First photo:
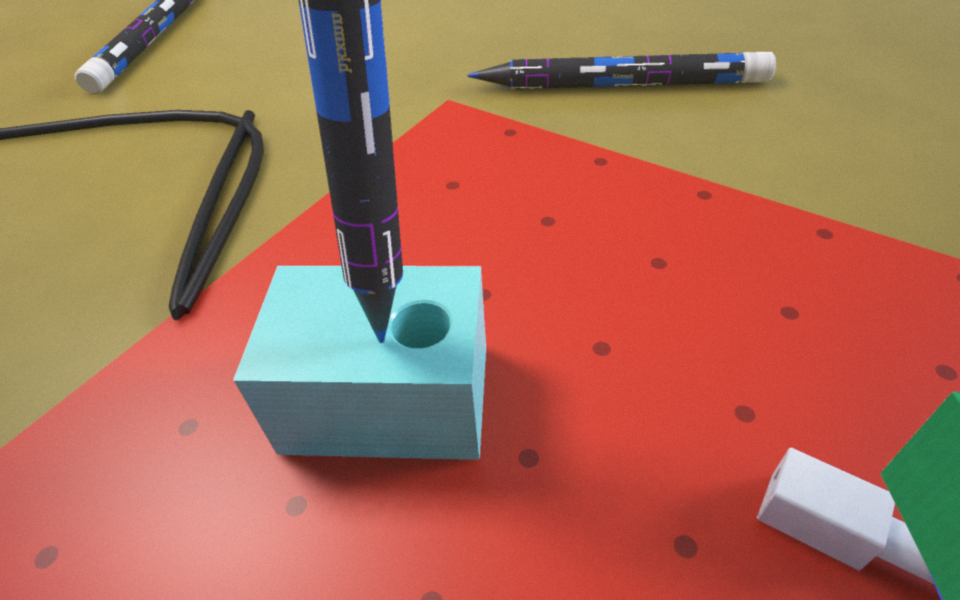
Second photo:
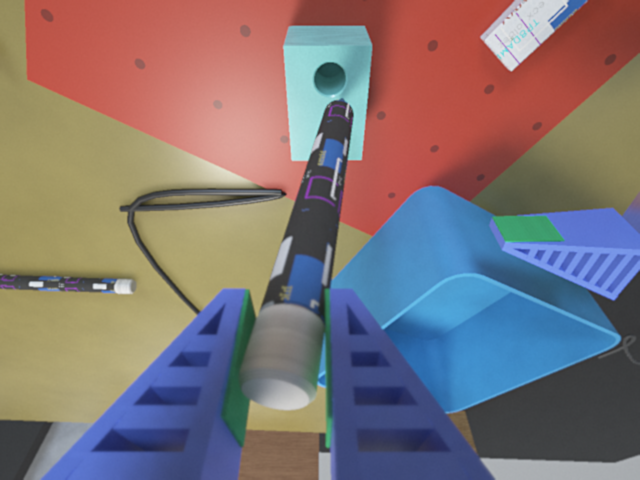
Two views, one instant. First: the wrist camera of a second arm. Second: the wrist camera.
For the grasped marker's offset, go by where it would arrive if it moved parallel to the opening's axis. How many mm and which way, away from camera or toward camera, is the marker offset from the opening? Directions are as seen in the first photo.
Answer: 3.0 mm toward the camera.

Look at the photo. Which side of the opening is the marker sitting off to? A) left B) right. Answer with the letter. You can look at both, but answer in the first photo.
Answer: A

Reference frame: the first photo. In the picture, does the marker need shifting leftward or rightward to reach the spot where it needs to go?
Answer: It needs shifting rightward.

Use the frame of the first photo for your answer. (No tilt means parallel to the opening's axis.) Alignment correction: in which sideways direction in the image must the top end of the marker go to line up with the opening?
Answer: Left

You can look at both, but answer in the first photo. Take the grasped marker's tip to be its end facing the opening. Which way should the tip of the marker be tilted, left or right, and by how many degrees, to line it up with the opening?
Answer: Right, 5 degrees

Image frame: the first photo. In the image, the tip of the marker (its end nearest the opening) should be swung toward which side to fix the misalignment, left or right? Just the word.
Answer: right

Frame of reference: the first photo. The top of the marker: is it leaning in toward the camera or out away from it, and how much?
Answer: Out away from the camera, 6 degrees
